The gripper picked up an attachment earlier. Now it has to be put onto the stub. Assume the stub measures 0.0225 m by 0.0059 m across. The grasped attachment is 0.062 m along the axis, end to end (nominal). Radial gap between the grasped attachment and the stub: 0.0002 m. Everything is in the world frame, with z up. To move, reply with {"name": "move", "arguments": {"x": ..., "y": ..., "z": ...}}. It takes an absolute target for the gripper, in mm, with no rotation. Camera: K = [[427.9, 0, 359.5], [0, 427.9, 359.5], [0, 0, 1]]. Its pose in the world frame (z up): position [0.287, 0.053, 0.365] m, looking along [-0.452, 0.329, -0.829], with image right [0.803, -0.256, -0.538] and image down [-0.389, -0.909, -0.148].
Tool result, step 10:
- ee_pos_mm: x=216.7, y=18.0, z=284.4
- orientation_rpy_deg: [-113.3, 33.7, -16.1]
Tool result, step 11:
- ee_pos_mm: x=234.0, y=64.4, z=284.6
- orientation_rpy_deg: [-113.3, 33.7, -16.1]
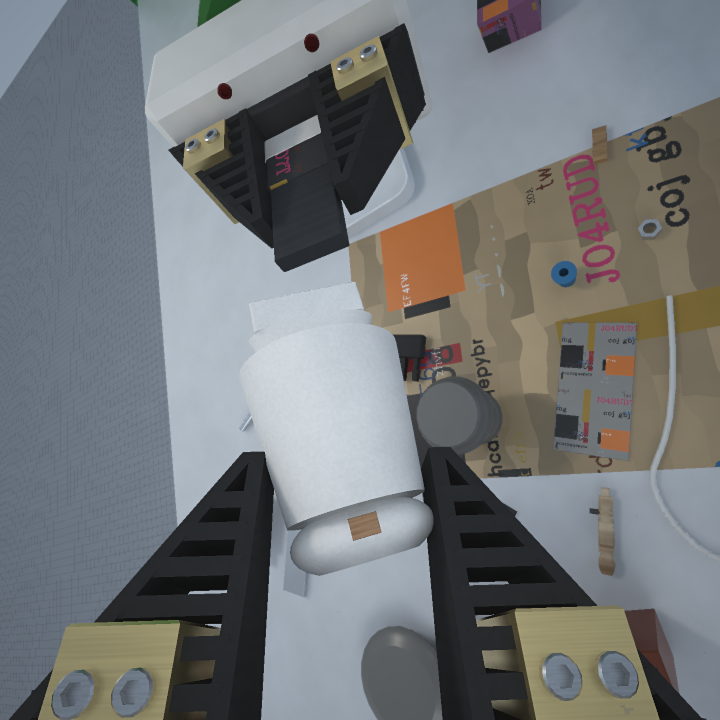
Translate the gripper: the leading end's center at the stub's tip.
{"name": "move", "arguments": {"x": 232.9, "y": 85.3, "z": 273.1}}
